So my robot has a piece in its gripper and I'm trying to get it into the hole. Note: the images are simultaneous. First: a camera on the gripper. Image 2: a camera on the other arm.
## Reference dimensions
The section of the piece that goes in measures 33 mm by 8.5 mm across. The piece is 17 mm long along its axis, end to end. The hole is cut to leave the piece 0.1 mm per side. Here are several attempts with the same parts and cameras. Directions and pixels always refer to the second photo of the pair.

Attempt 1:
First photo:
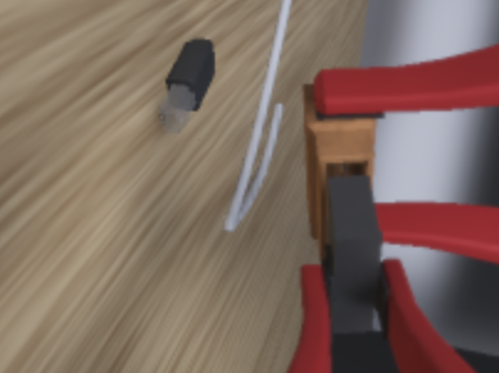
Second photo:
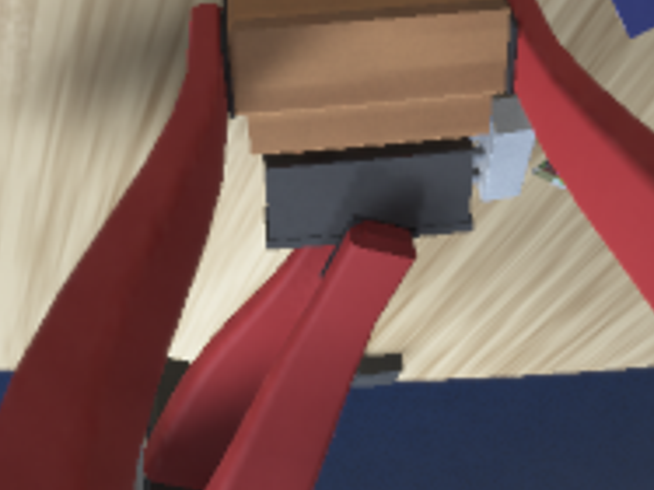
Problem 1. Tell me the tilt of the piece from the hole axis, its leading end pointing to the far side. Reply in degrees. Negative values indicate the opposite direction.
0.0

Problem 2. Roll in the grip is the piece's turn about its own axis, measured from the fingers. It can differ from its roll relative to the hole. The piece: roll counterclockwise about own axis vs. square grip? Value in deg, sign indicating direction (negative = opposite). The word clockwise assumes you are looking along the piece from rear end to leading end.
0.0

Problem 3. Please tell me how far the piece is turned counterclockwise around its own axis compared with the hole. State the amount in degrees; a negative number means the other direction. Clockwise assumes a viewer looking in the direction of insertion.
0.0

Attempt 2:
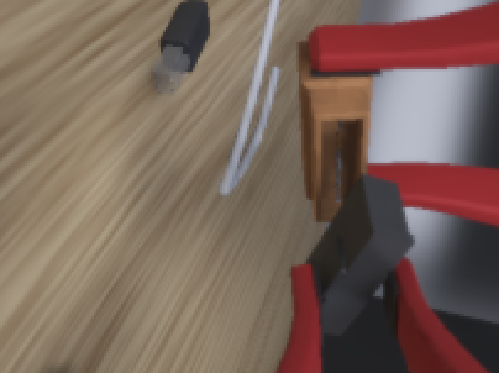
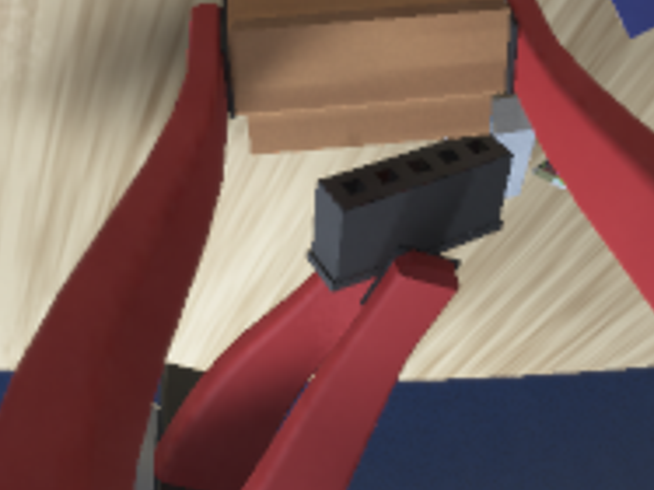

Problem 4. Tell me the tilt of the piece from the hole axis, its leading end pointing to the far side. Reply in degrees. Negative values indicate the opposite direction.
0.8

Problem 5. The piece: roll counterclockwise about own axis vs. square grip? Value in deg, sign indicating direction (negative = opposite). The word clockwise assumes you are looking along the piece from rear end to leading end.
-24.0

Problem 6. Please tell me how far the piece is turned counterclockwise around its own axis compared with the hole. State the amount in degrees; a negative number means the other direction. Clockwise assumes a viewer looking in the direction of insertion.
-24.0
